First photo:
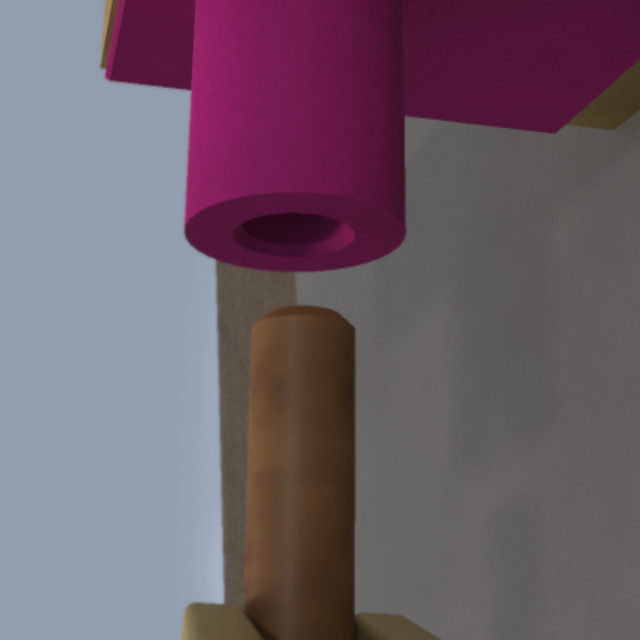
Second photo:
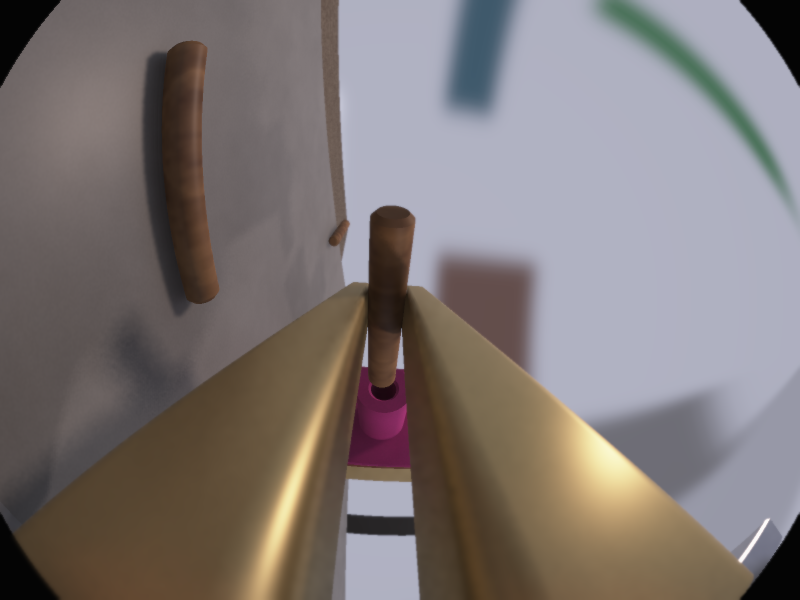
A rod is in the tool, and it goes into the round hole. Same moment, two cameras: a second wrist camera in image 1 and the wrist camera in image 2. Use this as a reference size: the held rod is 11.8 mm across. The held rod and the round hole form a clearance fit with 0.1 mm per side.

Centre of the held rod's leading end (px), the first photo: (303, 316)
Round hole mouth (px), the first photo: (293, 236)
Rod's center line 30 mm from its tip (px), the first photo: (299, 582)
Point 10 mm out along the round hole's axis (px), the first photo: (291, 316)
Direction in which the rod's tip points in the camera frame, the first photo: [0.05, -0.96, 0.28]
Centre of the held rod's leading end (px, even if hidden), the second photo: (381, 377)
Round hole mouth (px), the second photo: (383, 388)
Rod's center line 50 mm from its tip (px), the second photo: (387, 291)
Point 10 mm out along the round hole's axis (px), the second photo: (384, 377)
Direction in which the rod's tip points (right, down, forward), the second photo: [-0.08, 0.74, 0.67]
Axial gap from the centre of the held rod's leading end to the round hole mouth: 10.0 mm
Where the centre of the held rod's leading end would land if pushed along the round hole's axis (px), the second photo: (381, 388)
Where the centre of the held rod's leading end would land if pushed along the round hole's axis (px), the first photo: (304, 235)
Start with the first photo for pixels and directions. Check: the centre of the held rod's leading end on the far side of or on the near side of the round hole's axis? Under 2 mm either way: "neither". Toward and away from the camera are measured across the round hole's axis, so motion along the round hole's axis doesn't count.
neither
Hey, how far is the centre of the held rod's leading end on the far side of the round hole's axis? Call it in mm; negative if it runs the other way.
-0.2
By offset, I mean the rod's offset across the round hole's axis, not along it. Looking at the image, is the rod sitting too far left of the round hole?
No
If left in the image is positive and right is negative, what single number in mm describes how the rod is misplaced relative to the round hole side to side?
-1.3 mm
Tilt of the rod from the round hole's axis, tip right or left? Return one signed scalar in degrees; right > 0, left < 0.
0
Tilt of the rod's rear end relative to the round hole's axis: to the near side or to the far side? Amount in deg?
0 degrees
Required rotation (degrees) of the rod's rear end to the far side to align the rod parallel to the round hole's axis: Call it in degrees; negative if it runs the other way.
0
